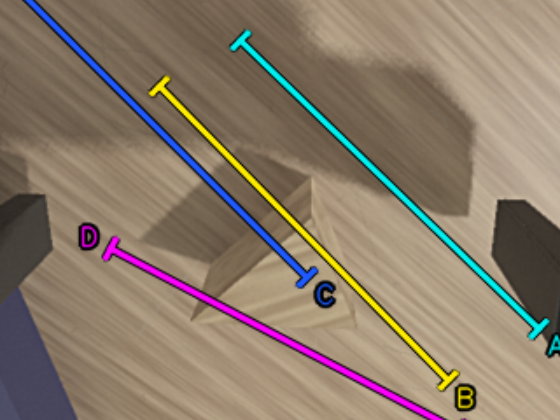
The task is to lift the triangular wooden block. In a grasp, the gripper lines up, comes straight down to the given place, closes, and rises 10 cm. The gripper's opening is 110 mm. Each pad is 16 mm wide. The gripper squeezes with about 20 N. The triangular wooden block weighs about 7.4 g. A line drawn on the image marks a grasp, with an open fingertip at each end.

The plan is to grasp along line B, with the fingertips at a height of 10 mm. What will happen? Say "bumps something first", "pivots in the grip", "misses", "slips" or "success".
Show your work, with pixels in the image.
Open fingertips: (159, 86) and (448, 380)
Way in: clear.
The fingers overlap it by 11 mm from their tips.
Width at the pads: 28 mm
Once gripped, the pads press on it head-on.
Weight: about 7.4 g
Center of mass: (288, 262), 9 mm horizontally from the middle of where it's gripped
The pads can hold that.
Answer: success
